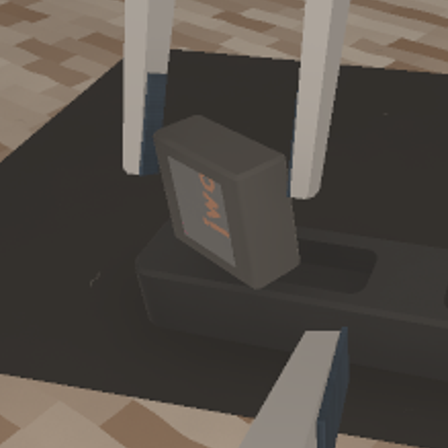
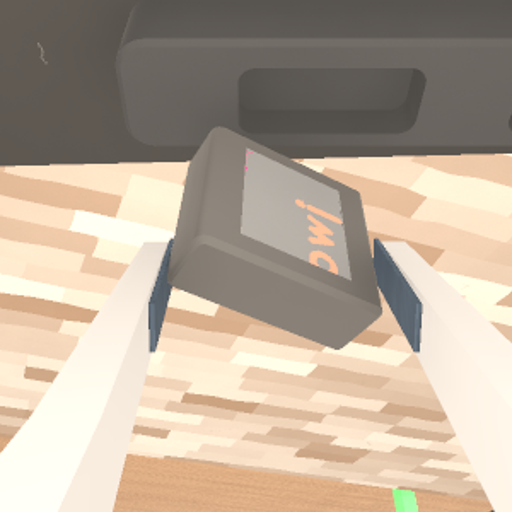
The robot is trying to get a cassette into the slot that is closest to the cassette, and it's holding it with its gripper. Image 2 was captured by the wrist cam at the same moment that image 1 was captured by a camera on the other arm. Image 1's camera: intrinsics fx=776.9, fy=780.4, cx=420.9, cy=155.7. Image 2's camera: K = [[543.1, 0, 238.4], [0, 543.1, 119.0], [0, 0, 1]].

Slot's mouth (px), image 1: [301, 261]
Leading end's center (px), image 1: [236, 251]
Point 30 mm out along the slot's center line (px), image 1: [292, 186]
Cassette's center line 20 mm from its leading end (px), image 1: [225, 195]
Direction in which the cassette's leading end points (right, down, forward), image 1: [0.04, 0.88, 0.48]
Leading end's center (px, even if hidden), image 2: [275, 179]
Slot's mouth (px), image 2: [329, 102]
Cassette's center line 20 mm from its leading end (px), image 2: [275, 236]
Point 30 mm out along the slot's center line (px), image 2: [347, 185]
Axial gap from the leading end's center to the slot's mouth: 14 mm
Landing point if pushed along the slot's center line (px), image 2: [272, 144]
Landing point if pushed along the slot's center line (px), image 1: [242, 284]

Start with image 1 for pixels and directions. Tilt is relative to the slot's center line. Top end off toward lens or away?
away

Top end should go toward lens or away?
toward

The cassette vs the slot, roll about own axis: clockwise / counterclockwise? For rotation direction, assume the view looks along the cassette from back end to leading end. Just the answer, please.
Clockwise

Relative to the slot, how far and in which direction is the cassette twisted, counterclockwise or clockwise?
It's twisted 29° clockwise.

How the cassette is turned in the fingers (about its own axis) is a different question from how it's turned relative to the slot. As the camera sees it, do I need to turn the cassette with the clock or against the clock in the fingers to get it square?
against

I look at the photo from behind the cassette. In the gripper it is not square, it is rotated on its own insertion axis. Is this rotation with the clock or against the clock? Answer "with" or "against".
with

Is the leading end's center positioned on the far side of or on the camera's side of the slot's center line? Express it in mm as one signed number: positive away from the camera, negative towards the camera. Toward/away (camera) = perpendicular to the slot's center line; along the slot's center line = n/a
-6

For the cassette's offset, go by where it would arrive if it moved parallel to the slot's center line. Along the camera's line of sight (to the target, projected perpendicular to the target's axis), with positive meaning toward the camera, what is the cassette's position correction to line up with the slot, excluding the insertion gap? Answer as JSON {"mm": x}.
{"mm": -6}
